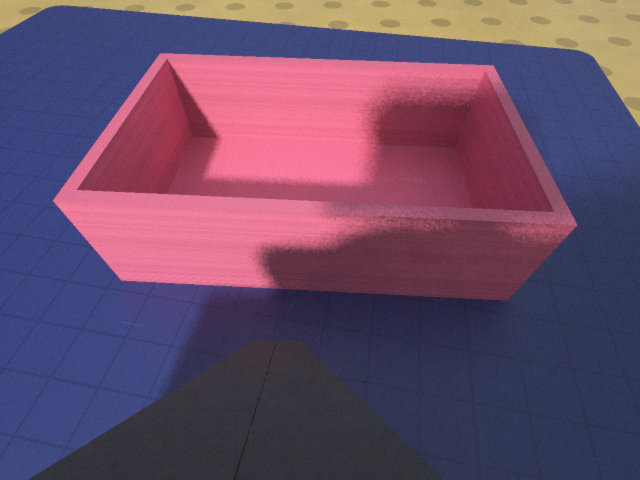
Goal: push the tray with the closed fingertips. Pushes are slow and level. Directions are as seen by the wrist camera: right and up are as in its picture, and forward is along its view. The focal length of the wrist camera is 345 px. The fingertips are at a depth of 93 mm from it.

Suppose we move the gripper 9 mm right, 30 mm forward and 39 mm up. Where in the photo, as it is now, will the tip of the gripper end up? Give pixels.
[313, 220]

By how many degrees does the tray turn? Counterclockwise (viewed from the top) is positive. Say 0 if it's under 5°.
0

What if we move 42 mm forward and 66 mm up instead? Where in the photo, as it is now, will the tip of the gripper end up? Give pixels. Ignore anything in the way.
[290, 153]
